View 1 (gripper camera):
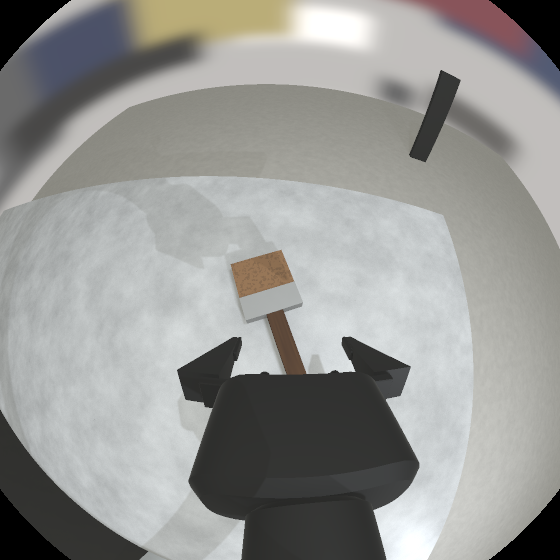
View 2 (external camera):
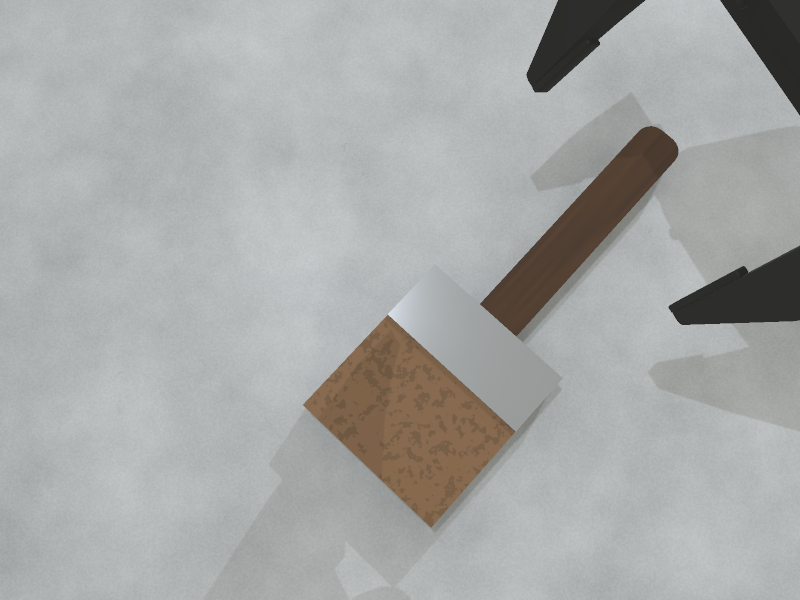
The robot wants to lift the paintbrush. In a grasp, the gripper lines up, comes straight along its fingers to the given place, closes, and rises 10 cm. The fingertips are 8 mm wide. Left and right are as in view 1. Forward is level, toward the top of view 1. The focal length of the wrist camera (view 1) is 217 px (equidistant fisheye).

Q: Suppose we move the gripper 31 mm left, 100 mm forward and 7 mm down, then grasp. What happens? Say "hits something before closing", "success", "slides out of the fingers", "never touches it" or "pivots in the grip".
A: never touches it

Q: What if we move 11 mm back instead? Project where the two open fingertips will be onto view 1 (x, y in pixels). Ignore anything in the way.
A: (241, 354) and (342, 354)

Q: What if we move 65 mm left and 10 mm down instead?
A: (172, 338) and (260, 344)
